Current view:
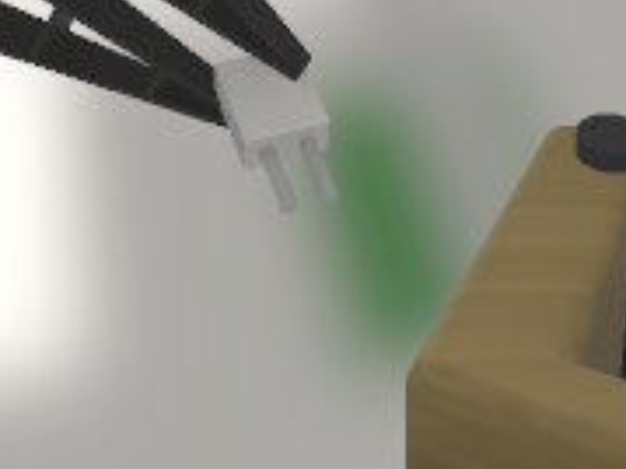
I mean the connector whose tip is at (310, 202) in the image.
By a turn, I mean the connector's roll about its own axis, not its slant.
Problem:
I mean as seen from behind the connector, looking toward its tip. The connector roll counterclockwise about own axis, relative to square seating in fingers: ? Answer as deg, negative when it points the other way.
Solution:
-26

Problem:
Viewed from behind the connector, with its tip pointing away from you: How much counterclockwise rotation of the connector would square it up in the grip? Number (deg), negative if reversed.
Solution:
26

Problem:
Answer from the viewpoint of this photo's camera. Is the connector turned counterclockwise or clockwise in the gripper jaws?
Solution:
Counterclockwise

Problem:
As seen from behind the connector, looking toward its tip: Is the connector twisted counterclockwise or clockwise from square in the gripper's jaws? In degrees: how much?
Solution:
Clockwise, 26°
